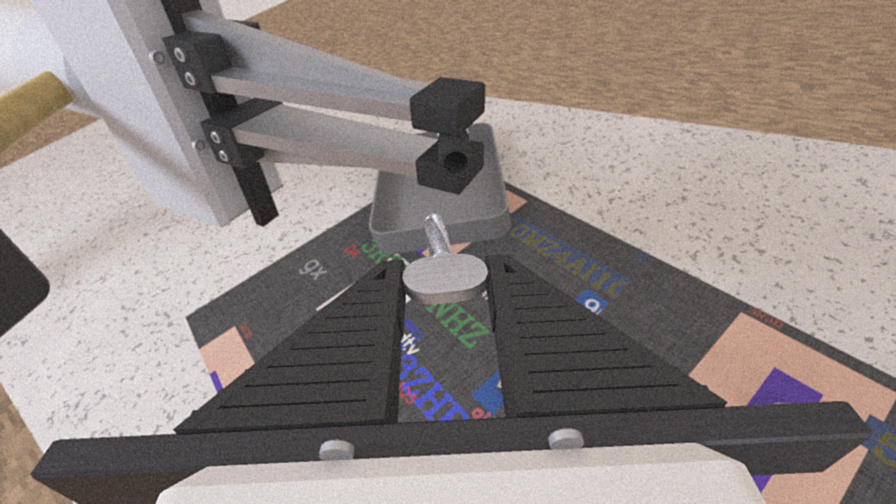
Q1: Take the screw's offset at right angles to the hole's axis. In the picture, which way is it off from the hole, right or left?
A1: left
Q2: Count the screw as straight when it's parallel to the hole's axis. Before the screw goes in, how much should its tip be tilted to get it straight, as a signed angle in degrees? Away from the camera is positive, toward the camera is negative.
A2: -5.8°
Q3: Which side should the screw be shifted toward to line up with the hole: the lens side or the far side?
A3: the lens side
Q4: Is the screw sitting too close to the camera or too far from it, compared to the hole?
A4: Too far
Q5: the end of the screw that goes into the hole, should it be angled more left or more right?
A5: right
